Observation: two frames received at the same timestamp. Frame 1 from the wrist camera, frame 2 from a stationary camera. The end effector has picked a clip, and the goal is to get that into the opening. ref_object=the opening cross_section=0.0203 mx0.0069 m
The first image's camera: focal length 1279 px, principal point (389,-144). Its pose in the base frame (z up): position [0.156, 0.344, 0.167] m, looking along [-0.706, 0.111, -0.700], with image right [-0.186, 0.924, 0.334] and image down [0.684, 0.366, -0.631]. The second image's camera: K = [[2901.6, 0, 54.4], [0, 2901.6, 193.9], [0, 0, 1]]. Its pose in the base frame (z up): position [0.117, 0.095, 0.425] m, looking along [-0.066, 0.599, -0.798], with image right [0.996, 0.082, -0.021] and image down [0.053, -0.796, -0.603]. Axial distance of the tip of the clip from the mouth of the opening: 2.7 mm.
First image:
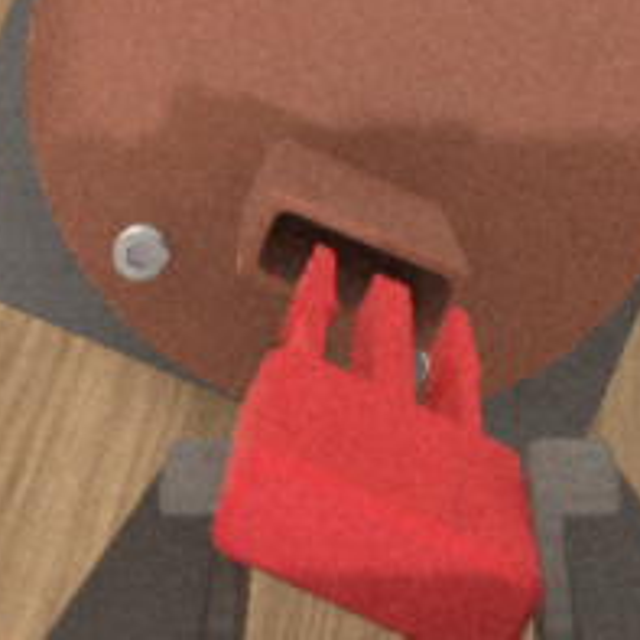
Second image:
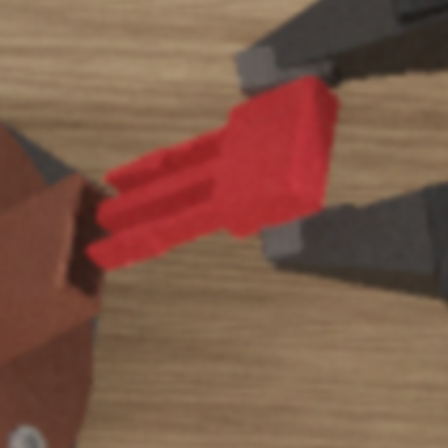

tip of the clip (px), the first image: (381,302)
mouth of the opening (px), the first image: (355,274)
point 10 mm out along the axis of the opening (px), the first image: (360,305)
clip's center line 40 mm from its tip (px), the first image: (378,535)
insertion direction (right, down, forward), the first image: [-0.08, 0.02, 1.00]
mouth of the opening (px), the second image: (89,240)
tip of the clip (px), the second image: (107,221)
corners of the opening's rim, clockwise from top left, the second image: (82,181), (113,201), (96,301), (64,281)
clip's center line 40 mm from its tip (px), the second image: (299,148)
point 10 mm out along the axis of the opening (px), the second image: (130,218)
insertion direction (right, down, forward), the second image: [-0.65, 0.37, 0.66]
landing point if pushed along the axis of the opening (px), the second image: (96,227)
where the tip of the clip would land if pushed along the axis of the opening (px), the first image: (379,293)

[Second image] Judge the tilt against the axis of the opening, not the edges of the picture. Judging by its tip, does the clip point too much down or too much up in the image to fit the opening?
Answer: up

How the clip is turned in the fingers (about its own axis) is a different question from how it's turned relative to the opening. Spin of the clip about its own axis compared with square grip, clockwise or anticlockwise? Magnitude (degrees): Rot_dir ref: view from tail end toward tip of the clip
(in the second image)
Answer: clockwise, 26°

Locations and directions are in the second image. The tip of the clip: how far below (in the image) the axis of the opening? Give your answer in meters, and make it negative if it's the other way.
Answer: -0.0014

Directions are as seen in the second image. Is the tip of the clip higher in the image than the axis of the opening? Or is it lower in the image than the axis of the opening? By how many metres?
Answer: higher, 0.0014 m

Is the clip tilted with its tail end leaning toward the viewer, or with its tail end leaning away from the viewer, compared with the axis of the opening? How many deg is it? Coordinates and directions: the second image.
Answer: away, 2°

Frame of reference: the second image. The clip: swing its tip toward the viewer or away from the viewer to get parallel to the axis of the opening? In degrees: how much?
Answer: away, 2°

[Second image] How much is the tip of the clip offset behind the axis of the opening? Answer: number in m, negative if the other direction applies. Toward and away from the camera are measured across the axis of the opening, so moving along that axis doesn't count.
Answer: 0.0030

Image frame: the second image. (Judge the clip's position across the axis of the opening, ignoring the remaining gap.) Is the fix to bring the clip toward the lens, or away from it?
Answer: Toward the lens, 3.0 mm.

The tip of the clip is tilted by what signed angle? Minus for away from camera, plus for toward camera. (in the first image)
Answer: +4°
